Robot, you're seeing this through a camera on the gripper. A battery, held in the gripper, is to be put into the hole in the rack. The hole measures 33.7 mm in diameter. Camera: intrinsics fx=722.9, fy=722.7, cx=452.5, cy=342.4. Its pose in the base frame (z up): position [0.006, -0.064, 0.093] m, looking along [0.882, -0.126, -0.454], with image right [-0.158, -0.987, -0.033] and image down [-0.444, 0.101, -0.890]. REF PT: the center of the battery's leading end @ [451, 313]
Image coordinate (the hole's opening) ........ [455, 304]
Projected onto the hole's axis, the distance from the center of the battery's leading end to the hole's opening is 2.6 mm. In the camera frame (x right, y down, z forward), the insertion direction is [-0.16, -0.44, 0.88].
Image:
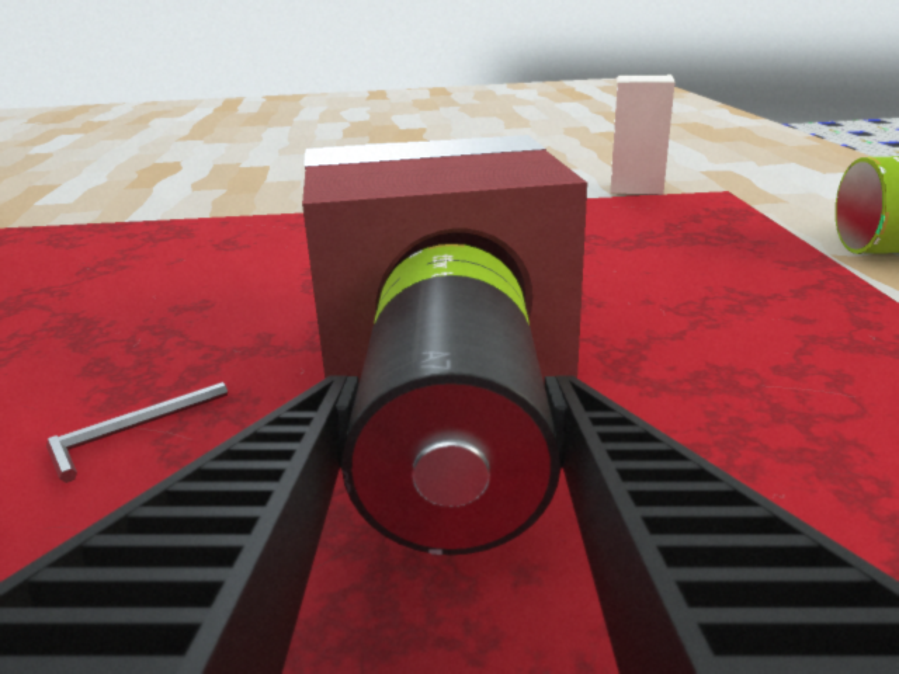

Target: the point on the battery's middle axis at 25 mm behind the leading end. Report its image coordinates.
[451, 363]
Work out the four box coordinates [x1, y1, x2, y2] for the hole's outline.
[382, 234, 526, 369]
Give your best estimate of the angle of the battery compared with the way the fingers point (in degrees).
8
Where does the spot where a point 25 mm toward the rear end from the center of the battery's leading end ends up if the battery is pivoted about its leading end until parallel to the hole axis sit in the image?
[471, 366]
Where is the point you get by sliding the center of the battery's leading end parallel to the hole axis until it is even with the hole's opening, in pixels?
[450, 309]
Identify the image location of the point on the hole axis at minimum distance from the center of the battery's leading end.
[457, 309]
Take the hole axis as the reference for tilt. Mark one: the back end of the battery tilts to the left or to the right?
left
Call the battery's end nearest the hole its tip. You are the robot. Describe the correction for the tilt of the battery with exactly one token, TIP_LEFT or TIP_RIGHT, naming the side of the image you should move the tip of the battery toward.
TIP_LEFT
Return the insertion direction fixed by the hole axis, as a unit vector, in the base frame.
[1.00, 0.00, 0.00]
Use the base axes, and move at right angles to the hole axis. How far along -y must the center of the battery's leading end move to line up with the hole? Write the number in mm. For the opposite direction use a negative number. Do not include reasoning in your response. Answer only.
1.3
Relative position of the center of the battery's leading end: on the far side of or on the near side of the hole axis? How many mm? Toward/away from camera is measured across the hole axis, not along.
0.5 mm to the far side
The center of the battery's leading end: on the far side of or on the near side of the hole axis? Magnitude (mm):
0.5 mm to the far side
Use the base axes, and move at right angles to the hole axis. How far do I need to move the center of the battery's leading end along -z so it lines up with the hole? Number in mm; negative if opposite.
-0.9
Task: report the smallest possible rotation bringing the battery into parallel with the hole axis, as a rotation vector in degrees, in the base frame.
[0, -2, 9]
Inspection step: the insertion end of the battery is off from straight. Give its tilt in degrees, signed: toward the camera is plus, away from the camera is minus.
-5°
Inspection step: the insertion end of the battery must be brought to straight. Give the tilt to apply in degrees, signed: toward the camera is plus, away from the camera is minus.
5°
